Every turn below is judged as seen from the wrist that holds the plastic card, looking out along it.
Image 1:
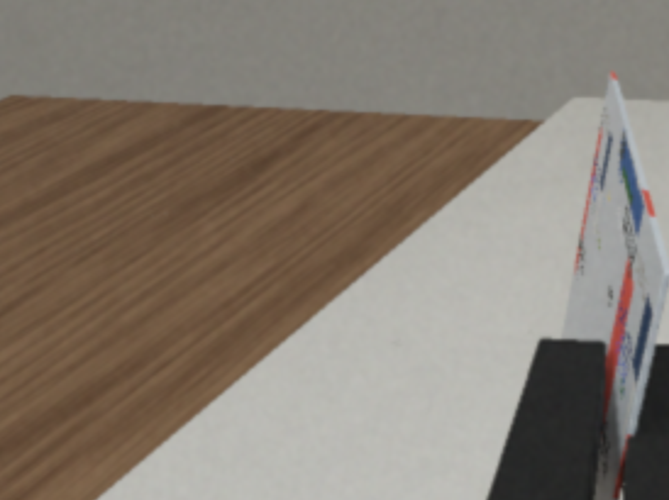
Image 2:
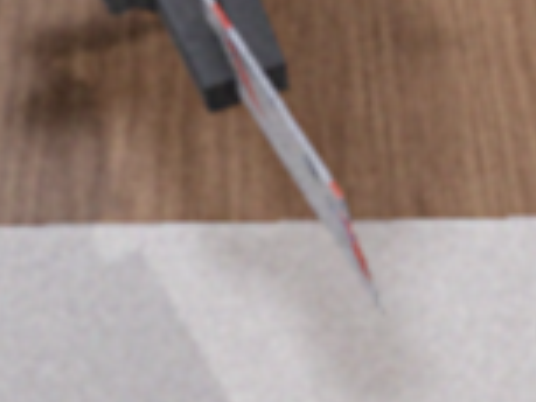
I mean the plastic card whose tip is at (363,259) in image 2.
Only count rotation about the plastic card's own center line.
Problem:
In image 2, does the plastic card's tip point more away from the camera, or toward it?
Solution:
Toward
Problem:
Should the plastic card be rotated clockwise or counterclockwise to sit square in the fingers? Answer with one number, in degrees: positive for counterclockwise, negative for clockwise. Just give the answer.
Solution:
9.0
